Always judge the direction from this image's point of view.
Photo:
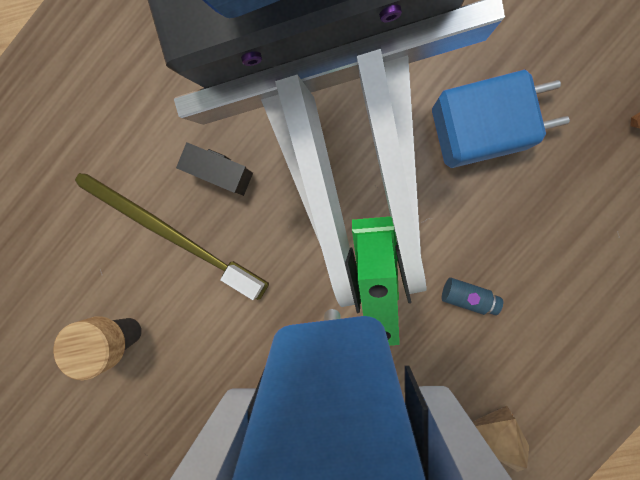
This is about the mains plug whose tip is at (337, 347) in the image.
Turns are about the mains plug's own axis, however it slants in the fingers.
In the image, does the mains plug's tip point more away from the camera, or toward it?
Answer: away
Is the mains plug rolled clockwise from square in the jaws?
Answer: no
